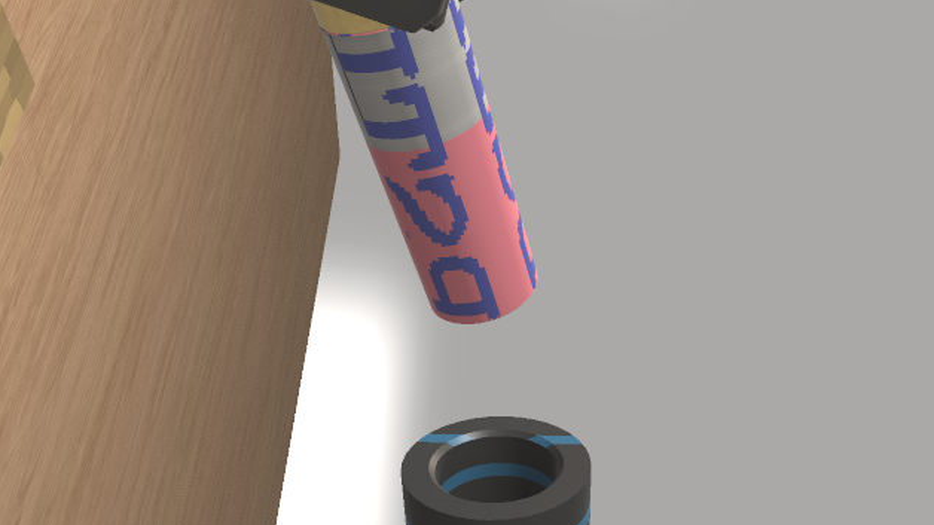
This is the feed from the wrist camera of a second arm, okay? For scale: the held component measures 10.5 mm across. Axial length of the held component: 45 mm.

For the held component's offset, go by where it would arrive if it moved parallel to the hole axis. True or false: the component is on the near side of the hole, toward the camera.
False

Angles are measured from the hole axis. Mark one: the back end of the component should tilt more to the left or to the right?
right

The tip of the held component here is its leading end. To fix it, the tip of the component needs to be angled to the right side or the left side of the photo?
It needs to be angled to the left side.

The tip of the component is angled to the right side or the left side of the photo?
It is angled to the right side.

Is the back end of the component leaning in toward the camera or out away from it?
toward
